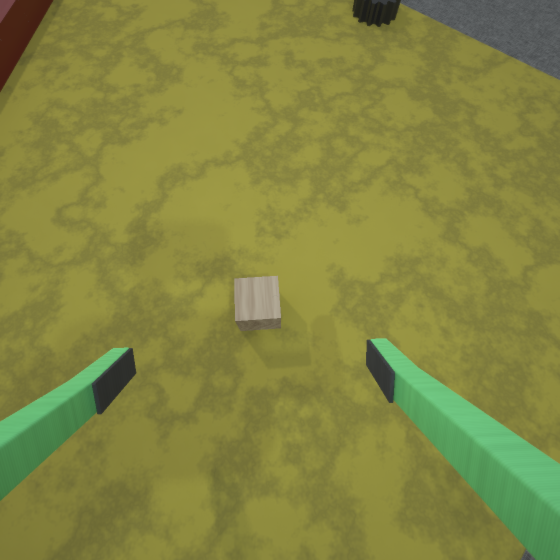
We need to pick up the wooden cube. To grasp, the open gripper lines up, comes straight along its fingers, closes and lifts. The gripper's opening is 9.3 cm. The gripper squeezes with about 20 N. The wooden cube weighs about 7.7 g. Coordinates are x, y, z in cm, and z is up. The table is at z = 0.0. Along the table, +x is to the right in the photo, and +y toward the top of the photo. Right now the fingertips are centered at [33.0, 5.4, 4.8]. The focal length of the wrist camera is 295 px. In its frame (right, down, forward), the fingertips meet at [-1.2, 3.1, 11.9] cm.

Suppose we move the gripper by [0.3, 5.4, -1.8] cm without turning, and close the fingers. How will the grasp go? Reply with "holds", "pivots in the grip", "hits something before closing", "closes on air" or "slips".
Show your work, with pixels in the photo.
Open fingertips: [175, 259] and [351, 254]
Their height above the table: 3.0 cm
Way in: clear.
Between the pads: nothing. They close 0.5 cm to the side of it.
Answer: closes on air

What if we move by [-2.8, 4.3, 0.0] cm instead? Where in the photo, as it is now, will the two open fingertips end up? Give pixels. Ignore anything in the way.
[89, 262] and [293, 256]

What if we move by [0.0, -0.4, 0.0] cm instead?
[132, 371] and [367, 363]

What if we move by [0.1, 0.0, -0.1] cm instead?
[139, 360] and [368, 352]

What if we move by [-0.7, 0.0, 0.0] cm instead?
[118, 360] and [349, 352]

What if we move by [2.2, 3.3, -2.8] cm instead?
[212, 303] and [386, 298]

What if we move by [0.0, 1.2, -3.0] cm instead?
[166, 342] and [347, 336]

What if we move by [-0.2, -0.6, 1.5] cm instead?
[106, 374] and [374, 364]
